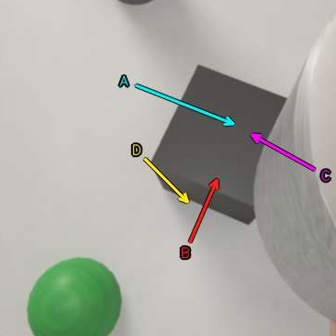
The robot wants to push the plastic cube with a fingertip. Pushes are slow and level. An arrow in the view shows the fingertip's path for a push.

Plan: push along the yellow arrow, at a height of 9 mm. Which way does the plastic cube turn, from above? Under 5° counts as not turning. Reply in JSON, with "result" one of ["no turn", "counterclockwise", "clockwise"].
{"result": "counterclockwise"}
